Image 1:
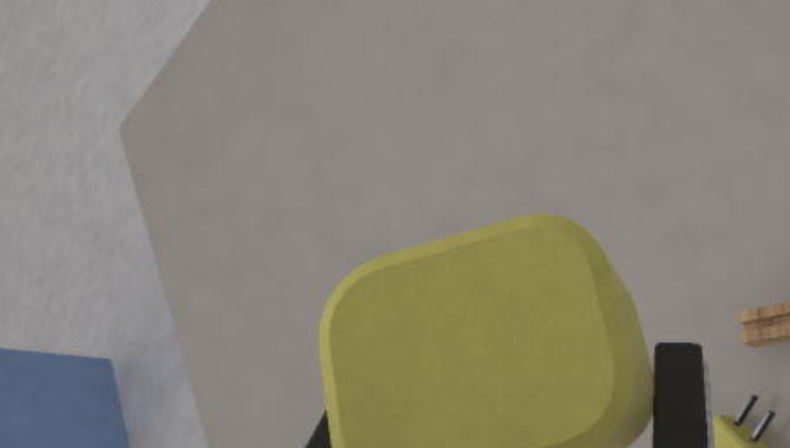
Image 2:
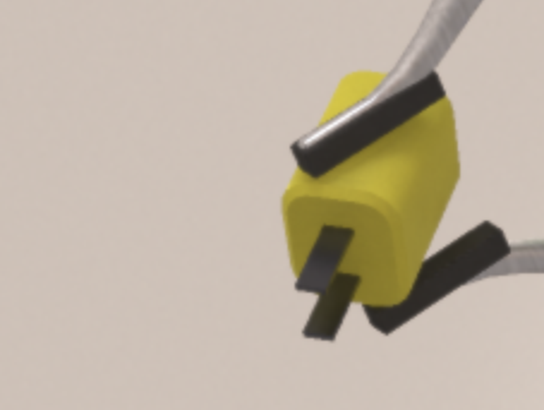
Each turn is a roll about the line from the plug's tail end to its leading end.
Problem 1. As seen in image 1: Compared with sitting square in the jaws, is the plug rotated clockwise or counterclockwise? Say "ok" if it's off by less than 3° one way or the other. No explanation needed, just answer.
counterclockwise
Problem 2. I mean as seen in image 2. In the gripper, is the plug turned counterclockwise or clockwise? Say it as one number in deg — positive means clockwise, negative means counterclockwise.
16.8
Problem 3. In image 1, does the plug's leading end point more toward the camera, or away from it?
away
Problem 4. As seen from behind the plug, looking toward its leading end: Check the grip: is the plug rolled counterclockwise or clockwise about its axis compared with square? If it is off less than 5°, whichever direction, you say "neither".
counterclockwise
